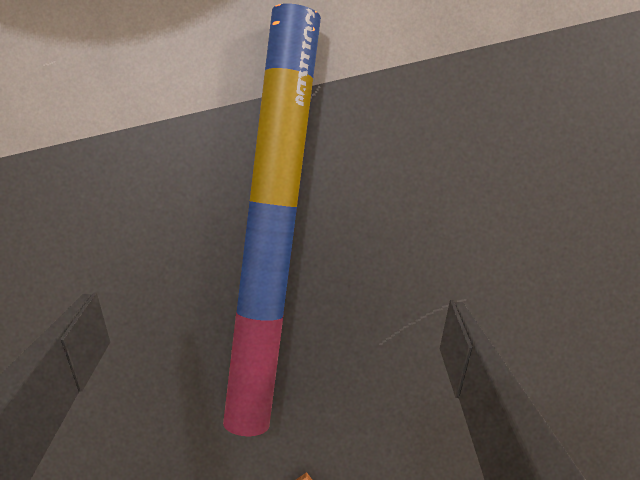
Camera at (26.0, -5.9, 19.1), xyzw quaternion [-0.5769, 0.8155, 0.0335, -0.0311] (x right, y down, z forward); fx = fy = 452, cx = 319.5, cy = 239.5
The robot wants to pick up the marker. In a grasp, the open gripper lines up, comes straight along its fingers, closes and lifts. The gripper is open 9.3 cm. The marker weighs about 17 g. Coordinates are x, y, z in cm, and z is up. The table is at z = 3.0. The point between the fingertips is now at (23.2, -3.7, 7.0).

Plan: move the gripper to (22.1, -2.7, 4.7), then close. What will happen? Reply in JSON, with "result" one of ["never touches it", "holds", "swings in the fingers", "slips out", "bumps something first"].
{"result": "slips out"}

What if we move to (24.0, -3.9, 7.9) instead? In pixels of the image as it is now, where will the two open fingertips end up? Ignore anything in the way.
(80, 294) and (450, 302)
